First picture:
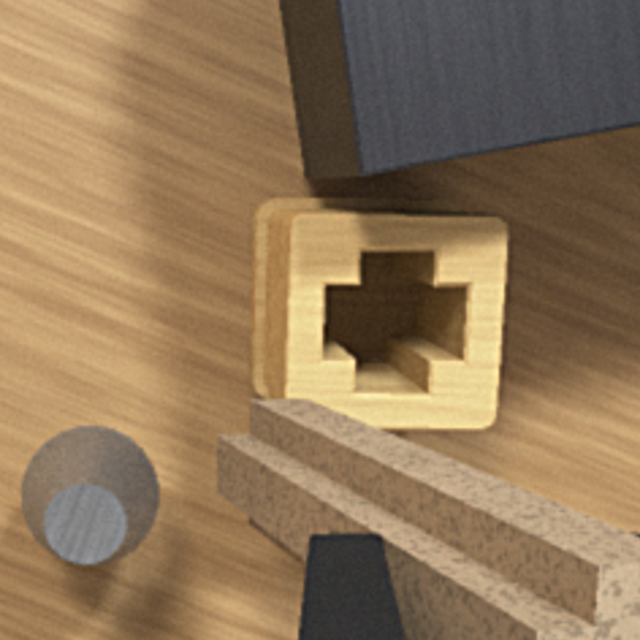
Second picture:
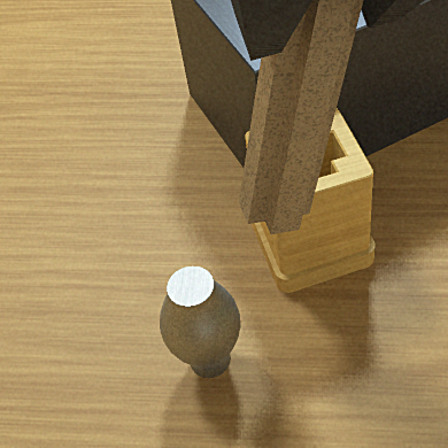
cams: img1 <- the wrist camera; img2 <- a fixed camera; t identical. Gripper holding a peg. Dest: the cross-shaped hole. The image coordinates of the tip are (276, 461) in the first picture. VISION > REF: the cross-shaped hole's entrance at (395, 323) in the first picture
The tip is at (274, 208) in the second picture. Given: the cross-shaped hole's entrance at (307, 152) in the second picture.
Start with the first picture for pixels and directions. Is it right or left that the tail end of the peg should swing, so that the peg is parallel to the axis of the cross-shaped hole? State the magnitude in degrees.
13° left
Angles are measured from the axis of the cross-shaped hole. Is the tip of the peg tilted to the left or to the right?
The tip is tilted to the left.
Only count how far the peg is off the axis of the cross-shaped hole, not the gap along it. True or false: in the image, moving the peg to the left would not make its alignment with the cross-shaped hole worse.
False
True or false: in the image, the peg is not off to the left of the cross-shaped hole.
False
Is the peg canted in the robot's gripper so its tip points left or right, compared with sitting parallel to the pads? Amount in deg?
13° left
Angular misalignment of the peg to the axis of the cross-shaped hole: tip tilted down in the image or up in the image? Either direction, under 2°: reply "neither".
neither
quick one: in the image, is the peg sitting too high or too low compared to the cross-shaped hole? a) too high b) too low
b
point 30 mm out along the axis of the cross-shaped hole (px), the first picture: (433, 345)
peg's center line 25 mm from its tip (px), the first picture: (330, 492)
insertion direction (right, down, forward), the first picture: [0.00, -0.22, 0.98]
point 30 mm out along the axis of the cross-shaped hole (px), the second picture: (304, 86)
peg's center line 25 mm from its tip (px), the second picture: (286, 149)
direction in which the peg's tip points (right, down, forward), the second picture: [-0.15, 0.71, 0.69]
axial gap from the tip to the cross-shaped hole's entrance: 4 mm
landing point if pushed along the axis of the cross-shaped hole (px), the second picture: (275, 216)
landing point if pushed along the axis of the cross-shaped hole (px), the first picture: (274, 455)
